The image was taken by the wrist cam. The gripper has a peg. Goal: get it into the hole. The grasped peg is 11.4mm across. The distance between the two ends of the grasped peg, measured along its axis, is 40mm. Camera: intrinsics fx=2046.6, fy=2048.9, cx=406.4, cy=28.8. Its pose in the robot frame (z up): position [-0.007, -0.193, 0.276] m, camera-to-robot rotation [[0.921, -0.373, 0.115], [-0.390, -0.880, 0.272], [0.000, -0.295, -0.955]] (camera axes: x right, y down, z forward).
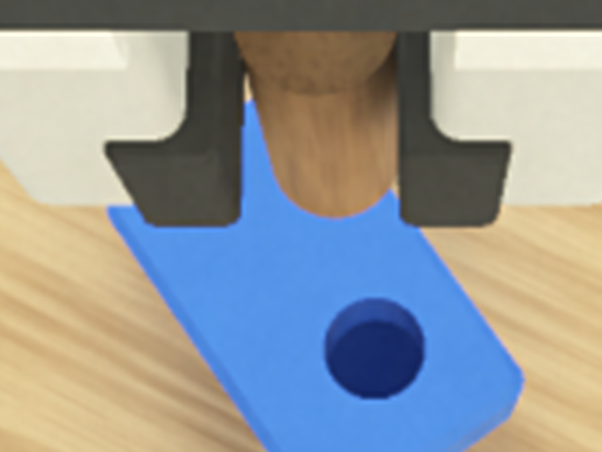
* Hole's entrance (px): (374, 348)
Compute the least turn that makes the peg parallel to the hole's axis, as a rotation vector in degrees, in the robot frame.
[0, 0, 0]
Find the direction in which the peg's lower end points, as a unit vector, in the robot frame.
[0.00, 0.00, -1.00]
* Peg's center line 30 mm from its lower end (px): (321, 57)
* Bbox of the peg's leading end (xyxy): [270, 91, 400, 218]
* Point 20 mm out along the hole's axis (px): (371, 322)
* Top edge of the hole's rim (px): (374, 297)
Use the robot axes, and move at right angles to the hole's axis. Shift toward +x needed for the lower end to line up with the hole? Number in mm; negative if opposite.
0
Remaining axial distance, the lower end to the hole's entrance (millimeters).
Can't tell exactly from nearly end-on: probably 70 to 96 mm. A side view would help.
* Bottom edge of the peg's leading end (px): (334, 218)
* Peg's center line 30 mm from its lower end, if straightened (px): (321, 57)
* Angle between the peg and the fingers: 0 degrees
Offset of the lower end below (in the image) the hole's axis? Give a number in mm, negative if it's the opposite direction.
-5
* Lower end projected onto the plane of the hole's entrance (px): (356, 304)
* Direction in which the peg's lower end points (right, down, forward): [0.00, 0.30, 0.96]
